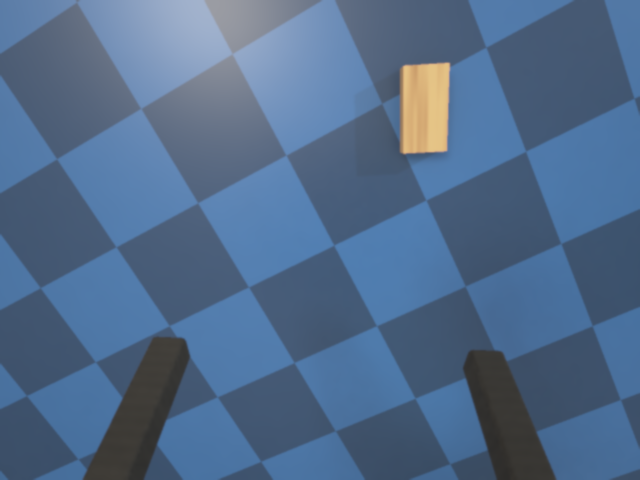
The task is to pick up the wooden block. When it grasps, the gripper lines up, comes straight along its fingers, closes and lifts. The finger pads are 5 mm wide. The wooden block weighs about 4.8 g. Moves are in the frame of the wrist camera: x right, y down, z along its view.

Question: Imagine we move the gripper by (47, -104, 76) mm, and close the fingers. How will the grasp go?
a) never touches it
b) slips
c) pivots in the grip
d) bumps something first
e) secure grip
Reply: e
